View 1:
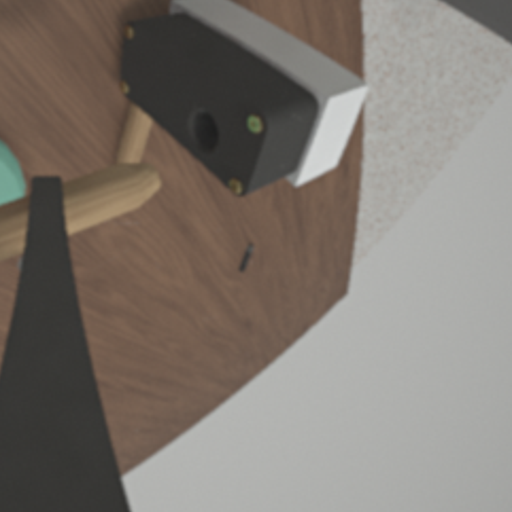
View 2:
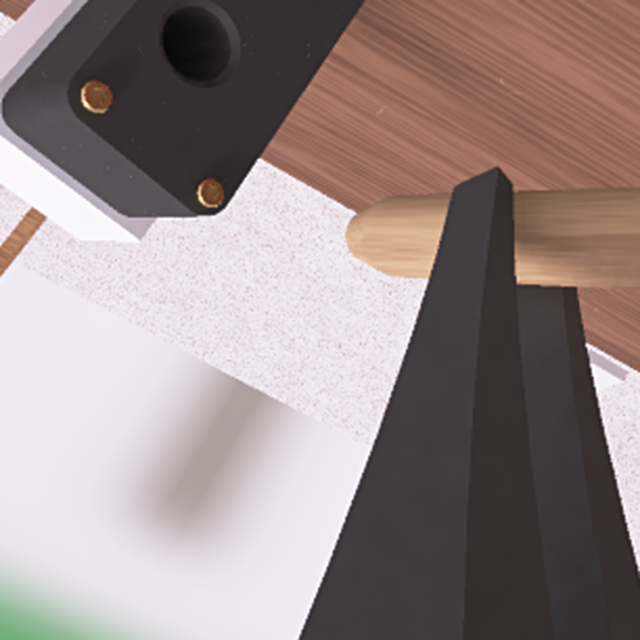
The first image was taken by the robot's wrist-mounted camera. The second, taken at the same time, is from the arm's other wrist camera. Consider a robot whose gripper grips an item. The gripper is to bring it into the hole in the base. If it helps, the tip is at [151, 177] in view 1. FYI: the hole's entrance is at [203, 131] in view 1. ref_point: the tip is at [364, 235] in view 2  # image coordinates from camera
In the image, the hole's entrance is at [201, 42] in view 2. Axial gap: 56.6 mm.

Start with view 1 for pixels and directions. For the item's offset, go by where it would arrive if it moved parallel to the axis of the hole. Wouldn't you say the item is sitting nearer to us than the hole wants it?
Yes
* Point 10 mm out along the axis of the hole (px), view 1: [185, 137]
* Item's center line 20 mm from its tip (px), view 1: [93, 198]
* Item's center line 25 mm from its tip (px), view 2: [468, 236]
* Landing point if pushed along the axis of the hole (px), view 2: [194, 234]
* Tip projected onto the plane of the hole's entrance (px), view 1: [276, 130]
